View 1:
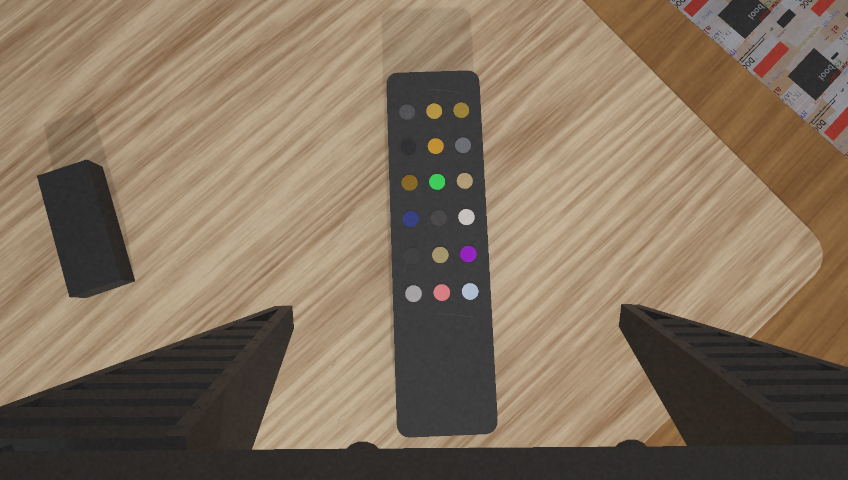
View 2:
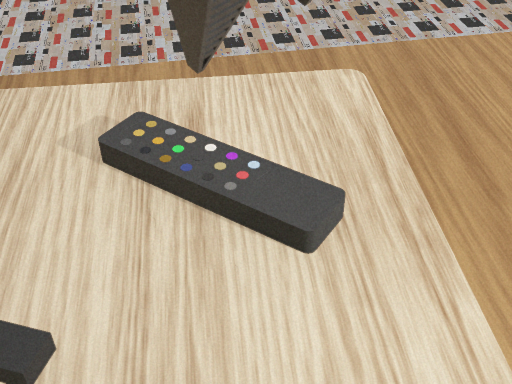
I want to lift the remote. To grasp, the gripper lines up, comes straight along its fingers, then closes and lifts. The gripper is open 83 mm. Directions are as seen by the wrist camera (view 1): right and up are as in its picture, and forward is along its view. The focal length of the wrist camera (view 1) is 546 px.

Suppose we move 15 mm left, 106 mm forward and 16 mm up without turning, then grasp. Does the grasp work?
Yes.
